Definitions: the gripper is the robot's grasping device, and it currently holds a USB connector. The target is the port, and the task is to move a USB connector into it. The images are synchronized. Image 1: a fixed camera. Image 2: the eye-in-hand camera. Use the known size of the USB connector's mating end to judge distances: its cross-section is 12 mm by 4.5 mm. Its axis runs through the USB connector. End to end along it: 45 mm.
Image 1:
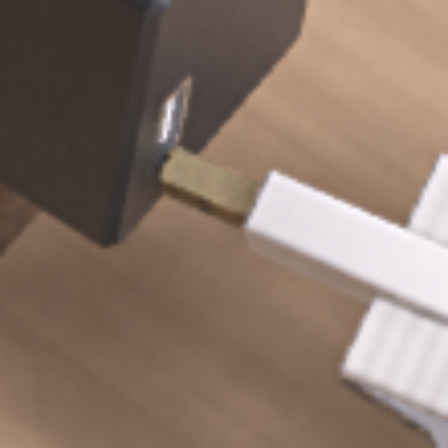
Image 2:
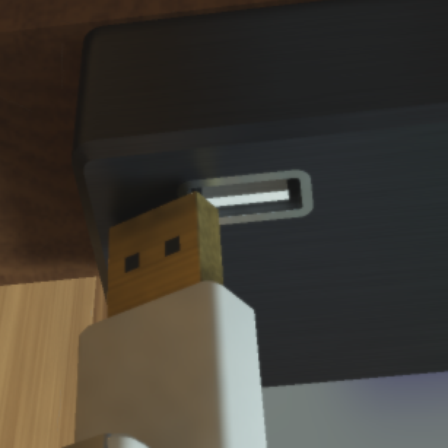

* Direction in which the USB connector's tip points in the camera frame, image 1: [-0.89, -0.40, 0.21]
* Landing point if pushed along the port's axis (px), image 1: (163, 167)
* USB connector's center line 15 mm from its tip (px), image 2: (166, 347)
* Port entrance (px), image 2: (245, 198)
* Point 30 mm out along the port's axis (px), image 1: (377, 253)
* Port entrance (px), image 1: (169, 125)
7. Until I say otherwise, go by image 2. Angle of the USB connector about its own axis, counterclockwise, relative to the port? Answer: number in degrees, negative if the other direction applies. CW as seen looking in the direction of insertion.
27
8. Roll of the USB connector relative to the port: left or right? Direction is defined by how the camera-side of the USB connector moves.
Left
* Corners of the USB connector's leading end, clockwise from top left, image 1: (173, 145), (181, 163), (165, 196), (158, 178)
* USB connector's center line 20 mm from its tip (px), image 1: (318, 237)
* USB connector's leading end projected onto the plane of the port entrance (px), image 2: (163, 211)
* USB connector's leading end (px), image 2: (163, 217)
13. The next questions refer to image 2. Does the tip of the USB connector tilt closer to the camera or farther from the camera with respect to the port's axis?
Closer
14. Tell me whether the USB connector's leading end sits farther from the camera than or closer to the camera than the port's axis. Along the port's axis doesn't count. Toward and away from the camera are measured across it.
Farther
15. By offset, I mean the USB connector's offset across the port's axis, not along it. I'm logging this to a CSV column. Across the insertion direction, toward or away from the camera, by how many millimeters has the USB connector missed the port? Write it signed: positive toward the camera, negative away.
-1.5
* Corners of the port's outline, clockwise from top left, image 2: (187, 188), (299, 177), (302, 208), (192, 219)
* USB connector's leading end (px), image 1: (169, 170)
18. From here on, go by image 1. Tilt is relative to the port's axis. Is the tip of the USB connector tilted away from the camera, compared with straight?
No
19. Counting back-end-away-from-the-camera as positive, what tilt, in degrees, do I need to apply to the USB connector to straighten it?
-6 degrees
